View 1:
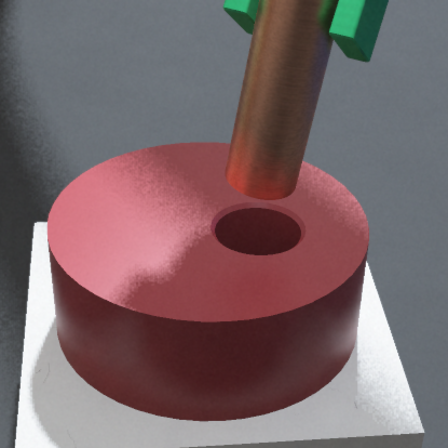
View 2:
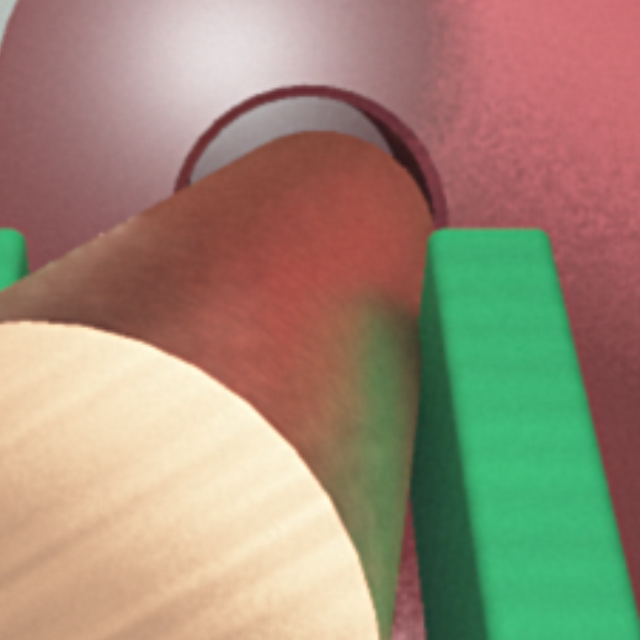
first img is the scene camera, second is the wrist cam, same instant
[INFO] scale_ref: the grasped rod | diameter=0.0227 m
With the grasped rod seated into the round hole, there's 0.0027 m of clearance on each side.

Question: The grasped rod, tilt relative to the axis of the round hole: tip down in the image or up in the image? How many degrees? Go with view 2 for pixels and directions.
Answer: up, 0.8°
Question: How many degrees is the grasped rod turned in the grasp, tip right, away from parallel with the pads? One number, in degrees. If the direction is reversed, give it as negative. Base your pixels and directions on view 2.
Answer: 9.0
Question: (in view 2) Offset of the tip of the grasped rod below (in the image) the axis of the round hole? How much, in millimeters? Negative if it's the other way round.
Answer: 0.0
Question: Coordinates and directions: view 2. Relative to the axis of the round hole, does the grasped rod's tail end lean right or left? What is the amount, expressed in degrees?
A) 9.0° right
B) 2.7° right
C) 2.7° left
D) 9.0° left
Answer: D
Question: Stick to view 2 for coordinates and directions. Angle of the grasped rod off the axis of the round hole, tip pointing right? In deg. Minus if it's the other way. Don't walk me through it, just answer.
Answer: 9.0
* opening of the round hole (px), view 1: x=258, y=227
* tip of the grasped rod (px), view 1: x=260, y=178
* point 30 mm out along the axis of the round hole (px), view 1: x=262, y=145
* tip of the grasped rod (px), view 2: x=319, y=246
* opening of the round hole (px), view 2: x=308, y=224
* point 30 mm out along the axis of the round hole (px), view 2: x=327, y=262
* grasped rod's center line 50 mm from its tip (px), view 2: x=245, y=355
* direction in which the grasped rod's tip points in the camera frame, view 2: [0.16, 0.00, 0.99]
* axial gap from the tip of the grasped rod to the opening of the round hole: 18.5 mm
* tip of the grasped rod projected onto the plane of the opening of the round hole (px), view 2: x=308, y=224
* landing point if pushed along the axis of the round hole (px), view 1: x=258, y=227
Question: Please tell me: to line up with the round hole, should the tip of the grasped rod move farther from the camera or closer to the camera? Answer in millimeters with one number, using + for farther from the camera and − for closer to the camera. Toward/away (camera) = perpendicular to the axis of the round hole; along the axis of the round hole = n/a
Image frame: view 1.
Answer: 0.0
